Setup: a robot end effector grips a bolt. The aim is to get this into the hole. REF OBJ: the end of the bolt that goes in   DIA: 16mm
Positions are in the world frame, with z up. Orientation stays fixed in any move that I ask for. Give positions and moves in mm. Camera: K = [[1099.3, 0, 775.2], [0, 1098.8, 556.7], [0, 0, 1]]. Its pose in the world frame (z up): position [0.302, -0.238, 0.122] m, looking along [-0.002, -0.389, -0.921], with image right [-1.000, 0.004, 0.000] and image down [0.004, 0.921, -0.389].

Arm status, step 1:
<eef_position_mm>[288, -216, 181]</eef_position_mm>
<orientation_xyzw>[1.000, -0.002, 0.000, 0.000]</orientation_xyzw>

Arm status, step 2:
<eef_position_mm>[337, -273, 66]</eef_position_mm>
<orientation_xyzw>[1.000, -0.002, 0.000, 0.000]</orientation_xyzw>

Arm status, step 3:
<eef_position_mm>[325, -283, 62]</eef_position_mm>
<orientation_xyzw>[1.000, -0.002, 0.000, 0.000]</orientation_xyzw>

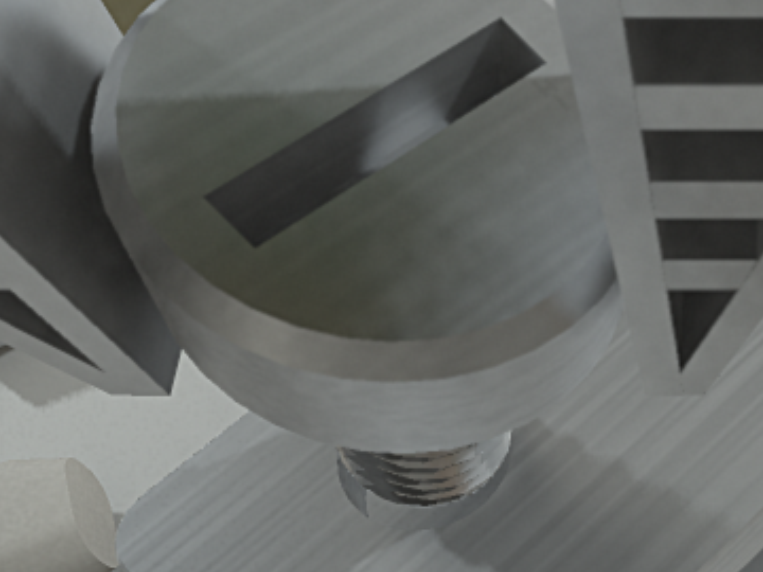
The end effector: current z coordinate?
62 mm
